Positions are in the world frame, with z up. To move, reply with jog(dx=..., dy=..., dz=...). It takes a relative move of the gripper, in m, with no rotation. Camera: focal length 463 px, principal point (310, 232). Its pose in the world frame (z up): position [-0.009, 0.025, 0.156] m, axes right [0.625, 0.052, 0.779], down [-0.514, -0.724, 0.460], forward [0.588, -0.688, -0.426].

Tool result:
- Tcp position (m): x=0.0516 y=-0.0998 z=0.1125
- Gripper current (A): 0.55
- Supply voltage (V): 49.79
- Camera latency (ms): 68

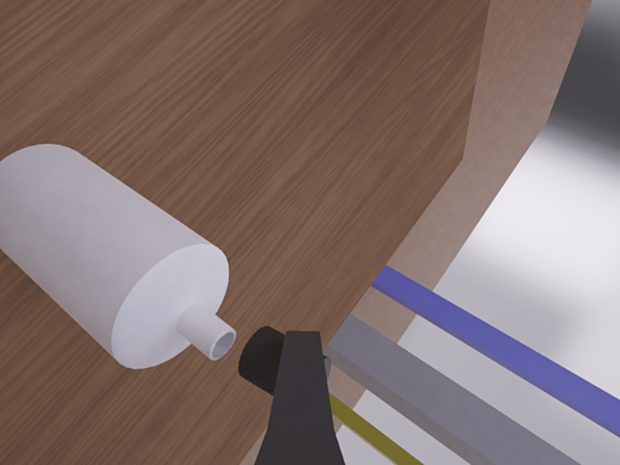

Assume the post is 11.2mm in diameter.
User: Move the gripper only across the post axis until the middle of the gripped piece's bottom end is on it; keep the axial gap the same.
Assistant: jog(dx=-0.0056, dy=0.0015, dz=0.0000)
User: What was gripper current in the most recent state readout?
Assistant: 0.55 A
